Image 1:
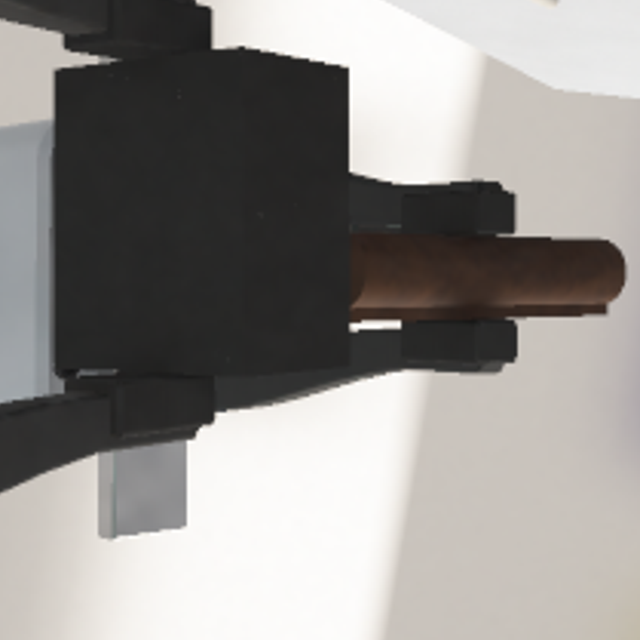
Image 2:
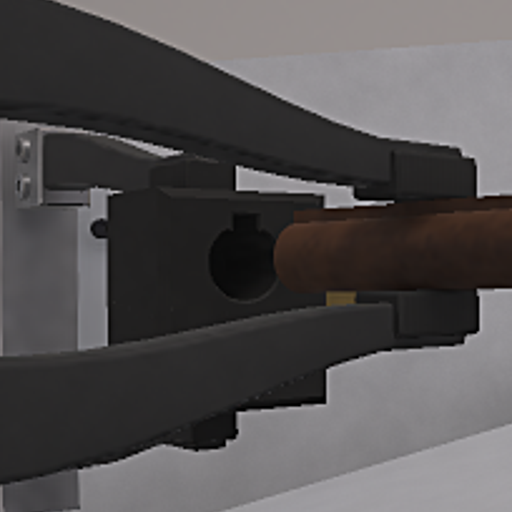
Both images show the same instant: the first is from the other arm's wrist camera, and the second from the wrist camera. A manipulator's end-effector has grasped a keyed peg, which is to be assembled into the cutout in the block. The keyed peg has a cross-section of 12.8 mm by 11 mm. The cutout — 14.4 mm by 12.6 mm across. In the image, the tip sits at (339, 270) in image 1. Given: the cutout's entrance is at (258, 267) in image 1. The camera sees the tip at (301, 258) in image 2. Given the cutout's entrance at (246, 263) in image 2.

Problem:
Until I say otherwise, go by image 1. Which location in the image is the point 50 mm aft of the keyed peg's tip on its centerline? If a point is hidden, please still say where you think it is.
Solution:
(566, 271)

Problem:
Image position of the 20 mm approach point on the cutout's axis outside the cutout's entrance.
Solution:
(346, 267)

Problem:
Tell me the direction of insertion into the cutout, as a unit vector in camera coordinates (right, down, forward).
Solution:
[-0.57, -0.01, -0.82]

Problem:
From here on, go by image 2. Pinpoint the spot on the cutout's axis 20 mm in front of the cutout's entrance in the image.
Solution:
(306, 260)

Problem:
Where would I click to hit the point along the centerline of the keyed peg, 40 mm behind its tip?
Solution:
(501, 248)

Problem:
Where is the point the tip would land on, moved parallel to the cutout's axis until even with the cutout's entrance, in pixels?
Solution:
(246, 260)

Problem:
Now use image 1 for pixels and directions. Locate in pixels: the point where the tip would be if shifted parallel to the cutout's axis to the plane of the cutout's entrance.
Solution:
(259, 271)

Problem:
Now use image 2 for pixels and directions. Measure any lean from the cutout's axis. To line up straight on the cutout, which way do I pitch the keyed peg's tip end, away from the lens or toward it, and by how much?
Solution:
Away from the lens, 13°

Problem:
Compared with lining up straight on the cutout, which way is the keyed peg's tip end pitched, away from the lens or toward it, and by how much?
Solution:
Toward the lens, 13°
